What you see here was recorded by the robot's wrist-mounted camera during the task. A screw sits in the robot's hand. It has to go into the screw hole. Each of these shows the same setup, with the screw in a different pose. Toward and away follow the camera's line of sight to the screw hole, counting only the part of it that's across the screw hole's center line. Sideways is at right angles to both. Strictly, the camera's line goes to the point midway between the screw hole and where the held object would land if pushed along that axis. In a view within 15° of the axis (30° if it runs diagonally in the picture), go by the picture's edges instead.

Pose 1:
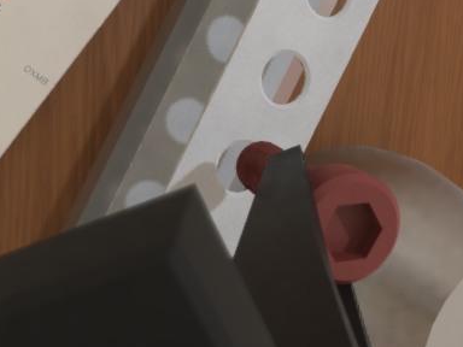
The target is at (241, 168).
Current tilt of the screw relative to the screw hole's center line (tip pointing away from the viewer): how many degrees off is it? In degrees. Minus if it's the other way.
+9
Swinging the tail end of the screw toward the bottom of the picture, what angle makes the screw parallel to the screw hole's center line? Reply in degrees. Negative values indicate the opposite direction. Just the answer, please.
-5
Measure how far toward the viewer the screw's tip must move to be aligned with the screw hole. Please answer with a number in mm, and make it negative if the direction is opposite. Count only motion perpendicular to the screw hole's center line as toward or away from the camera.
-4
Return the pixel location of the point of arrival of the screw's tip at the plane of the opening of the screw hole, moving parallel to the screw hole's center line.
(236, 155)

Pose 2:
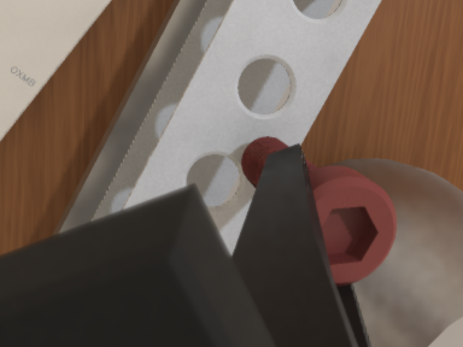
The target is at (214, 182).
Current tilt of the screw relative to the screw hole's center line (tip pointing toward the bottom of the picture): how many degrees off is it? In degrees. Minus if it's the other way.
-1
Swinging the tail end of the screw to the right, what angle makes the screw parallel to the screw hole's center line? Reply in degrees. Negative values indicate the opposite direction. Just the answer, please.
+2
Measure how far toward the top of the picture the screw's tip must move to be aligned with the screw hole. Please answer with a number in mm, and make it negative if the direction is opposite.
-7
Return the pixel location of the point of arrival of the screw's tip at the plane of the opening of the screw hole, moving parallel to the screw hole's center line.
(261, 157)

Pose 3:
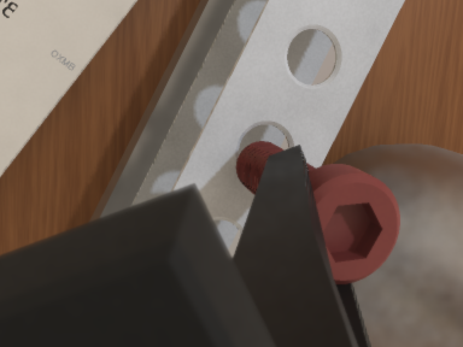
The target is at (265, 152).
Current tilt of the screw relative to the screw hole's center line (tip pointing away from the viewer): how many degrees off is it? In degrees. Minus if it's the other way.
+1
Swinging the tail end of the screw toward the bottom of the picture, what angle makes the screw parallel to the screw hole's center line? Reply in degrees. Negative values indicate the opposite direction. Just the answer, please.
-4
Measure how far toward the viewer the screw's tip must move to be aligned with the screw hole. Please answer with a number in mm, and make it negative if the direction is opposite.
-1
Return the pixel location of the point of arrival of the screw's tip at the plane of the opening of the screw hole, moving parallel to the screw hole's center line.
(257, 164)

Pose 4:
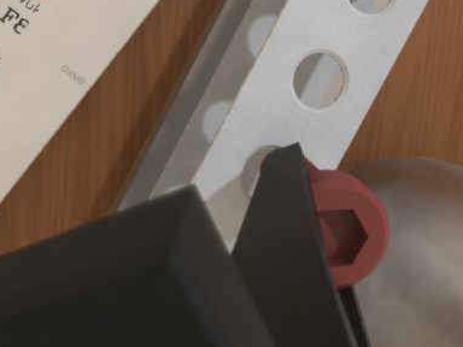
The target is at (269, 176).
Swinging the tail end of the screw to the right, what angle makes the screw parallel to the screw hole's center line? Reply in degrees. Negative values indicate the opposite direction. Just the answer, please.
+10
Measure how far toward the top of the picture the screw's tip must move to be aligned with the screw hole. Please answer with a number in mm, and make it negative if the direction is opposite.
-1
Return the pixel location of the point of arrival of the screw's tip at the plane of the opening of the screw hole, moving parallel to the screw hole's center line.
(282, 170)

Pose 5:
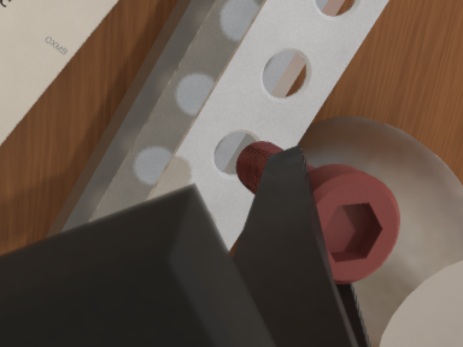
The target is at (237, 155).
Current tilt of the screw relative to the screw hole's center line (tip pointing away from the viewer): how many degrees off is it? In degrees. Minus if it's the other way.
+12
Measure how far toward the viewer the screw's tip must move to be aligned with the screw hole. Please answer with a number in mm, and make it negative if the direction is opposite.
-11
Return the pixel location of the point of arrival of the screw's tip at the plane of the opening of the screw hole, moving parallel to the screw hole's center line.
(226, 128)

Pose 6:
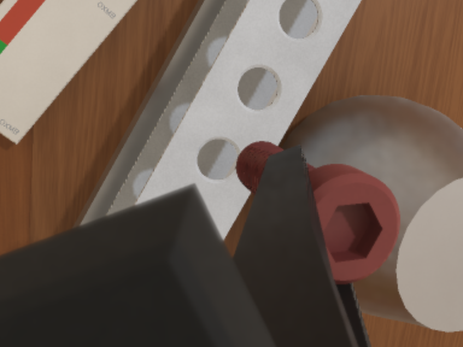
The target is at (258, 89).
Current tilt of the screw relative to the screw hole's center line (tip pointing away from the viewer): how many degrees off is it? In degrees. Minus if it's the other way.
0
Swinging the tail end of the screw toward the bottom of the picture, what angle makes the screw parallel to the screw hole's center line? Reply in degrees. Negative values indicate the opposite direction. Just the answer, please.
0
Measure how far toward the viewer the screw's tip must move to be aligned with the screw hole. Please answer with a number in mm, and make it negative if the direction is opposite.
-9
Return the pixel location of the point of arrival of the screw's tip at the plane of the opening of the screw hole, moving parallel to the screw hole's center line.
(212, 131)

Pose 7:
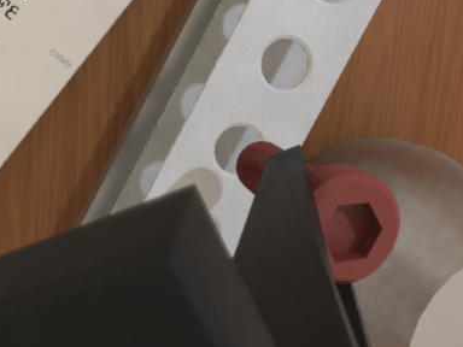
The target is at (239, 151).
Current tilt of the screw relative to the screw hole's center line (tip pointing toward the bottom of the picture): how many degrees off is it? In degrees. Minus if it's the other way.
0
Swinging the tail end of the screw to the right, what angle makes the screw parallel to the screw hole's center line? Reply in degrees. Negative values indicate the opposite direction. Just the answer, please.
0
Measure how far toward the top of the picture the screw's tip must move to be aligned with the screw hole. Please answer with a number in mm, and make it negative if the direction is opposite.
0
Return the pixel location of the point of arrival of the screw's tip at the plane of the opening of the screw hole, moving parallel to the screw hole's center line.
(239, 151)

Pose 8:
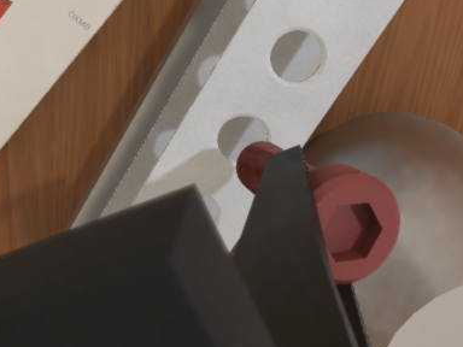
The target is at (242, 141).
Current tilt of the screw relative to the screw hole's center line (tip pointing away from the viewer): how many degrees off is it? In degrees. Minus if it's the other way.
+9
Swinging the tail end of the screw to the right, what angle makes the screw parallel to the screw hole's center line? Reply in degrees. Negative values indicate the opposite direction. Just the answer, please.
-12
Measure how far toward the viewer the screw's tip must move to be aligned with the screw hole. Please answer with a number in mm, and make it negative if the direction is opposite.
0
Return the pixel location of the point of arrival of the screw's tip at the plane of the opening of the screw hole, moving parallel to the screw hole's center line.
(249, 138)
